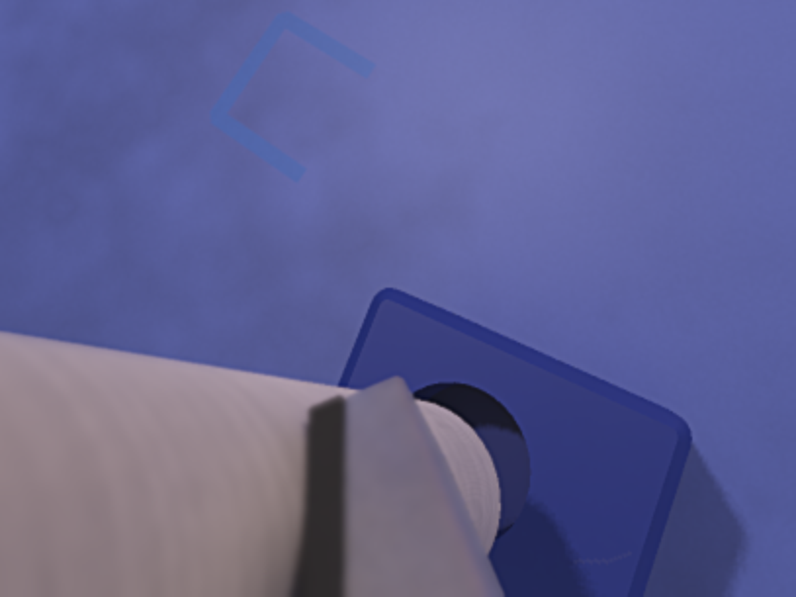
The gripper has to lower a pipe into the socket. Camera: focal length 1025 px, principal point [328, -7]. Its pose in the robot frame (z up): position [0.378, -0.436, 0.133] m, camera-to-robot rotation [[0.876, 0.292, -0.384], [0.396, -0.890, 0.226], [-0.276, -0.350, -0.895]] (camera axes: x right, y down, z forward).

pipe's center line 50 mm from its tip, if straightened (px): [203, 586]
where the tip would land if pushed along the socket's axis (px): [457, 475]

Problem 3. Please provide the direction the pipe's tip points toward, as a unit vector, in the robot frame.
[0.03, -0.03, -1.00]

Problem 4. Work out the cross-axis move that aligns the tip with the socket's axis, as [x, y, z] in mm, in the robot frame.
[-1.0, 0.8, 0.0]
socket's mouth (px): [452, 464]

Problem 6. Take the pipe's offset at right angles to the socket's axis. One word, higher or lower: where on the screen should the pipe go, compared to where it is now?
higher

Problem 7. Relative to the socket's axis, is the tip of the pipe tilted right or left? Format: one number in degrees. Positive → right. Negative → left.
1

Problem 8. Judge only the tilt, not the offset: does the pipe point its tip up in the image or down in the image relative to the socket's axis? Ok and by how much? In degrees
down, 2°

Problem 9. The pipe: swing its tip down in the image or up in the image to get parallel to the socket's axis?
up

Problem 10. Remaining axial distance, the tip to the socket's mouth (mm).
Hard to tell when looking along the axis: about 20 to 34 mm. A look from the side would help.

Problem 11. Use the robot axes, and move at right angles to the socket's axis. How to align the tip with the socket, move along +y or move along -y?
+y

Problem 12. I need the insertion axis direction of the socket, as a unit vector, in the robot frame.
[0.00, 0.00, -1.00]
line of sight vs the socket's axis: 10°

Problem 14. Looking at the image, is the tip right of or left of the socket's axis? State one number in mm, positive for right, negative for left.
0.5

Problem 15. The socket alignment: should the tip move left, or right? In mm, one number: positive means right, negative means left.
-0.5
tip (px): [410, 495]
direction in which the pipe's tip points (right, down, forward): [0.29, 0.38, 0.88]
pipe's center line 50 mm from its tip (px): [191, 542]
